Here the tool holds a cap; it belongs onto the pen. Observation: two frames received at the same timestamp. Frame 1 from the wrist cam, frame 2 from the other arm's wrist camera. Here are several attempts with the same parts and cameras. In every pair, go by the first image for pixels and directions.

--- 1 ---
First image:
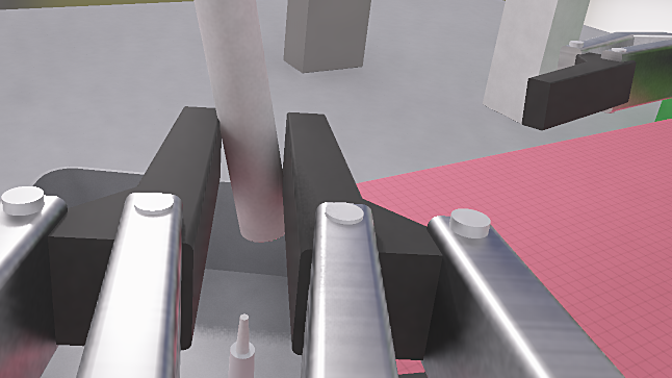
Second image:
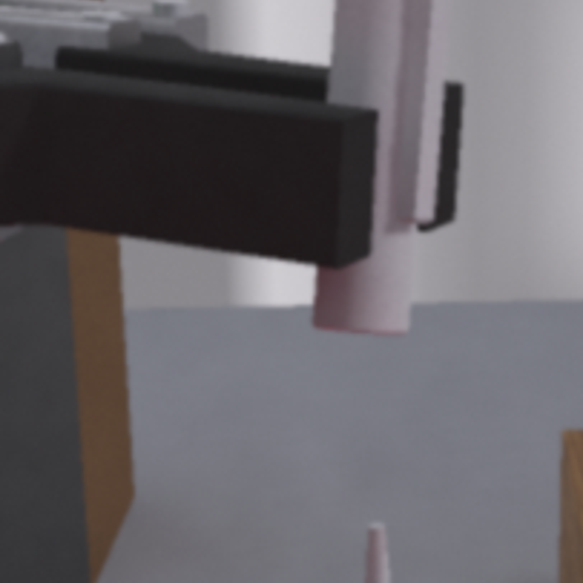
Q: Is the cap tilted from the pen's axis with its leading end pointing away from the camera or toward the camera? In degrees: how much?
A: Away, 1°
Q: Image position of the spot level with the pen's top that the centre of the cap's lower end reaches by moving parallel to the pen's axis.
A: [259, 317]
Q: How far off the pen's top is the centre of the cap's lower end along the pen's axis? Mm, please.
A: 23.0 mm

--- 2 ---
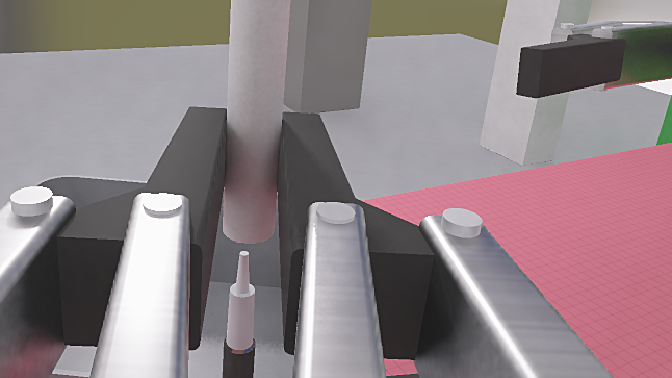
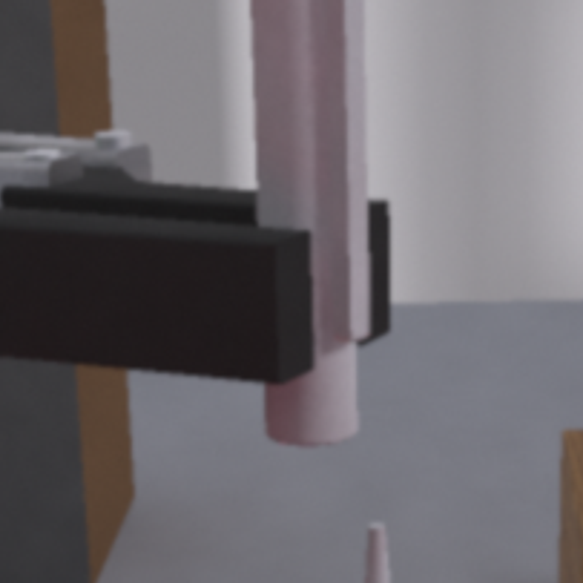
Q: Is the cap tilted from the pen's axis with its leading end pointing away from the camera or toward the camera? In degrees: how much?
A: 0°
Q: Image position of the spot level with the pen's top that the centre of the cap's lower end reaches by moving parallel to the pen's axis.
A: [245, 273]
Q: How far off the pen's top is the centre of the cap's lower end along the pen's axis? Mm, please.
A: 9.9 mm

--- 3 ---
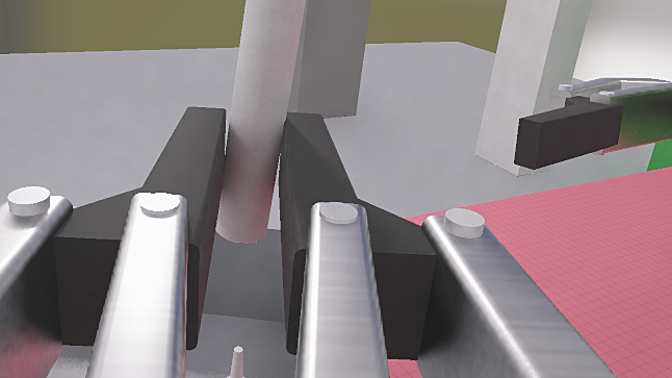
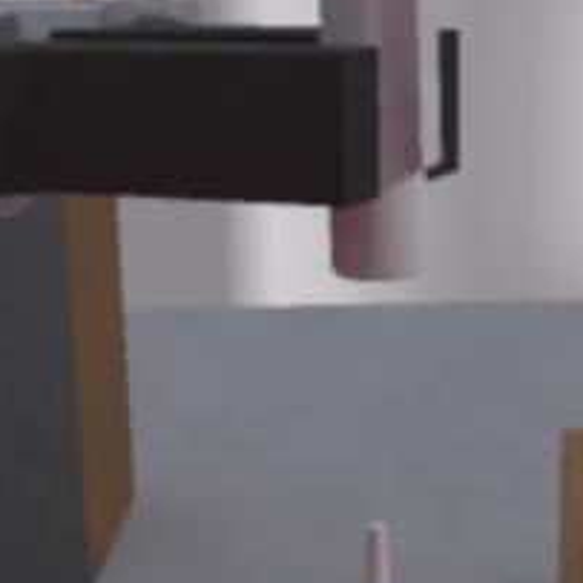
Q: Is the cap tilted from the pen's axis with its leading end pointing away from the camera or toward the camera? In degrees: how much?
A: Toward, 1°
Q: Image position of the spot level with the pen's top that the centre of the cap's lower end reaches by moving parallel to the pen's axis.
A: [232, 348]
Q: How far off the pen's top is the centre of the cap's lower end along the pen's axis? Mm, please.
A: 28.7 mm

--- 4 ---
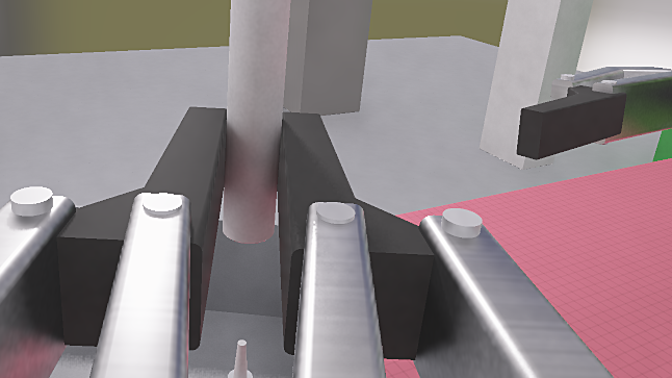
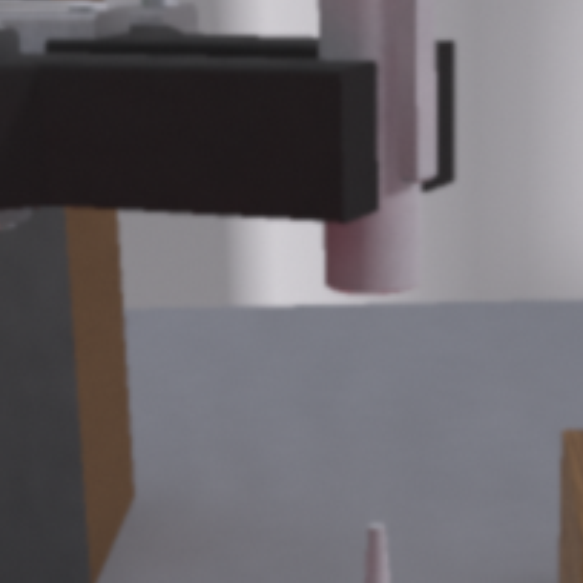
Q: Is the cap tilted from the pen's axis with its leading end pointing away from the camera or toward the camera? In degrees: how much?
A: 0°
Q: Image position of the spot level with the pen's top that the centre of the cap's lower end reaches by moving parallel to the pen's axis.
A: [242, 342]
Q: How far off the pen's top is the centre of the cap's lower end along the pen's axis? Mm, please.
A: 27.2 mm

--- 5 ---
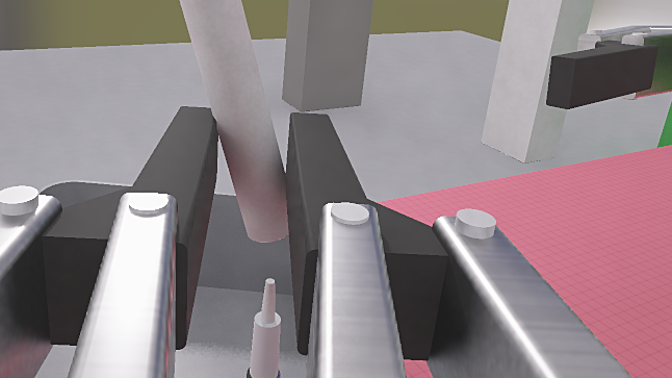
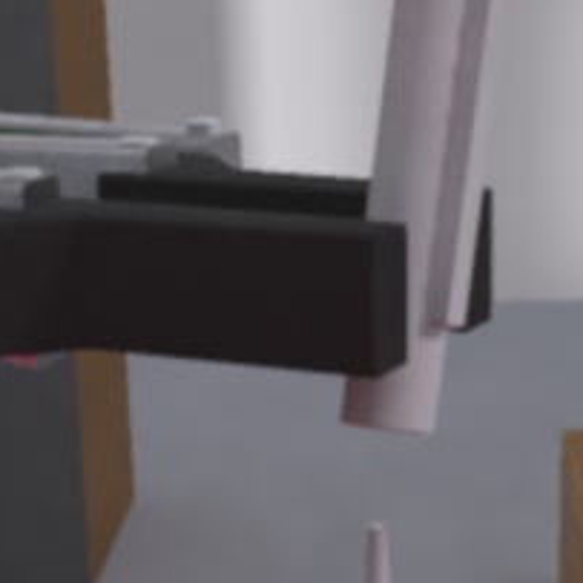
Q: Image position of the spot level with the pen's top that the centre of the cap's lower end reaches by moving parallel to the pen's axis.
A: [269, 277]
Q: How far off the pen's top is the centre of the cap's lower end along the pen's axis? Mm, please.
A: 11.3 mm

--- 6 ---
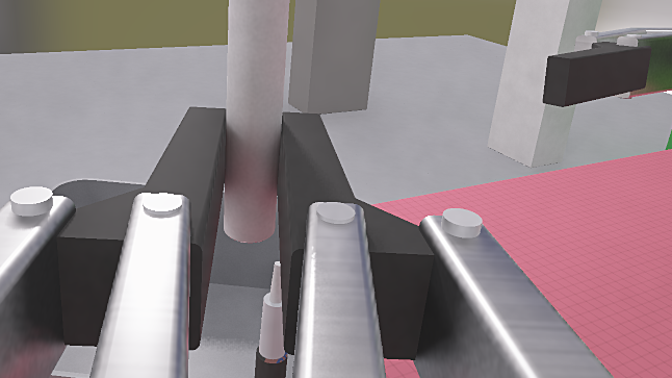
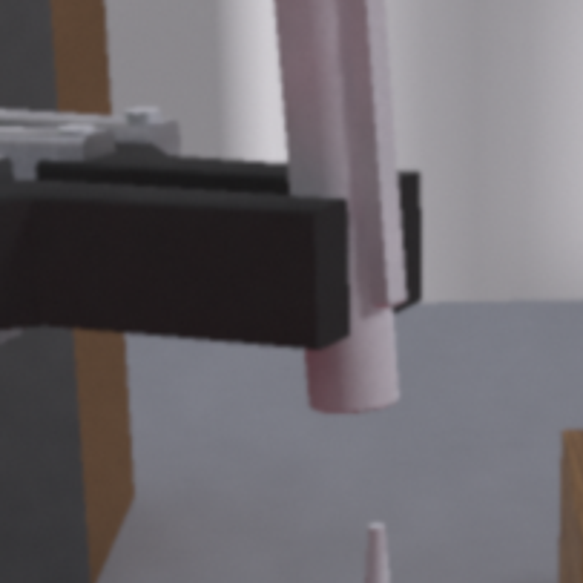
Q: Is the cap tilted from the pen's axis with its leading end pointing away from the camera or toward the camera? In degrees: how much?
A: Away, 4°
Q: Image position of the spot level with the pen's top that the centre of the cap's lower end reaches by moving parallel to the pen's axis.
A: [246, 278]
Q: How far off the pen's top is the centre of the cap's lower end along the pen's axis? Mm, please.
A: 11.7 mm
